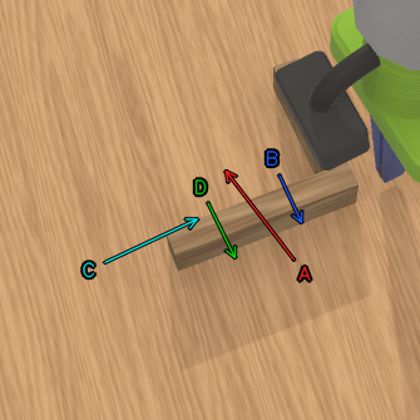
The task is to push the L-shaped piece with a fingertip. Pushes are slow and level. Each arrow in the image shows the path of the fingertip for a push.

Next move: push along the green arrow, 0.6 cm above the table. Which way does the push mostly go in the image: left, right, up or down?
down

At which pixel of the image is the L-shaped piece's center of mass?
(282, 178)

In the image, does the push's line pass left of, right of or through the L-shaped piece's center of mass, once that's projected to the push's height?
Left of it

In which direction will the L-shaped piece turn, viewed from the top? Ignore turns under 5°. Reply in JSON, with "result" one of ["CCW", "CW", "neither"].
{"result": "CCW"}
